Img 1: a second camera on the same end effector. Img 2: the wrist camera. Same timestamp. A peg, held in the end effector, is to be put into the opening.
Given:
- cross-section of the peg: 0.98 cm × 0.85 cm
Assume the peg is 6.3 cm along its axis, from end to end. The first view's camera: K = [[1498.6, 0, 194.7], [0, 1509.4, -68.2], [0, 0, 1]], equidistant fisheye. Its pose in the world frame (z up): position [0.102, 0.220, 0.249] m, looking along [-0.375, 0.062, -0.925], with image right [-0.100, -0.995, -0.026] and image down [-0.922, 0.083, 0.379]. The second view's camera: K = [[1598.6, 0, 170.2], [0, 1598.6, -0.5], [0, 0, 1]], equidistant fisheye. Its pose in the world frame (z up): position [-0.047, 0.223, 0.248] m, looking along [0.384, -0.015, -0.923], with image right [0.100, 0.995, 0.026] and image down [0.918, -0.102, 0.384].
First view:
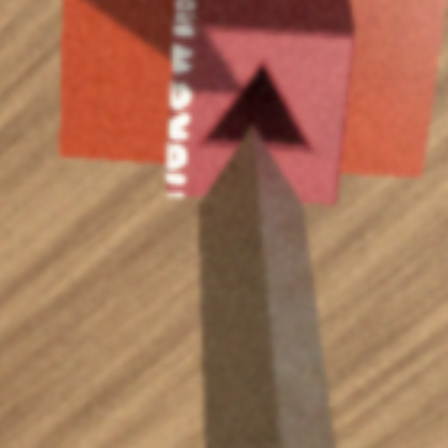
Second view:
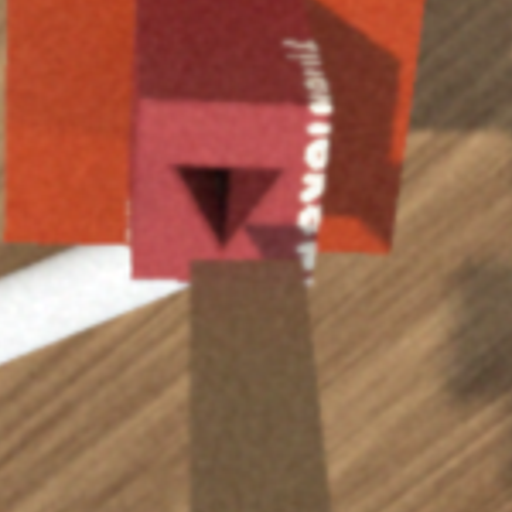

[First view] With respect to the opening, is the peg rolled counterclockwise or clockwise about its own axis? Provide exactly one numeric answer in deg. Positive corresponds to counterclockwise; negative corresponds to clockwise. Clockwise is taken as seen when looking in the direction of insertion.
3.1
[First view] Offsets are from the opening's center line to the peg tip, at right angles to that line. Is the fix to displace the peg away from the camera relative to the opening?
Yes
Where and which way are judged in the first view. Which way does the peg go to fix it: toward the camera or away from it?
Away from the camera, 1.4 mm.
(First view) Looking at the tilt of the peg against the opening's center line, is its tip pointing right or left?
left
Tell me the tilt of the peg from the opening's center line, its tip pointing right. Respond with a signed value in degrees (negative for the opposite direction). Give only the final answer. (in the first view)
-2.2
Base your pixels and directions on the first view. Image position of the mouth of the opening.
x=258, y=119
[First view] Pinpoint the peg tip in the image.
x=251, y=178
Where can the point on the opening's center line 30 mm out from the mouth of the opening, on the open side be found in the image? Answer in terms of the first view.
x=262, y=296
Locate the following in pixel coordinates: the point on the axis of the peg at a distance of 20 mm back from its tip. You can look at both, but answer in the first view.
x=262, y=309
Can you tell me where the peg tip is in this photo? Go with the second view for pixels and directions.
x=246, y=287
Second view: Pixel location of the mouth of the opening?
x=228, y=198
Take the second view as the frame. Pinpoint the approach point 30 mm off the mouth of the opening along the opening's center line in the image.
x=249, y=387
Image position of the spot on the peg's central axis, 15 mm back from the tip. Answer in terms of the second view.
x=251, y=388
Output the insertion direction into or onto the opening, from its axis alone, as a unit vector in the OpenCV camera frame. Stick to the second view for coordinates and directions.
[-0.03, -0.38, 0.92]
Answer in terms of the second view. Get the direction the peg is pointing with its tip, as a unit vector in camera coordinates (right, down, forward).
[0.01, -0.38, 0.93]
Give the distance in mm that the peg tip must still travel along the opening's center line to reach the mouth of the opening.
13.5 mm
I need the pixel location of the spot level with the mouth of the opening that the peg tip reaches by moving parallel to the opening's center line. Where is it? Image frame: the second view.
x=236, y=210
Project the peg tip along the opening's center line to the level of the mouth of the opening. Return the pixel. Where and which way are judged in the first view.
x=250, y=107
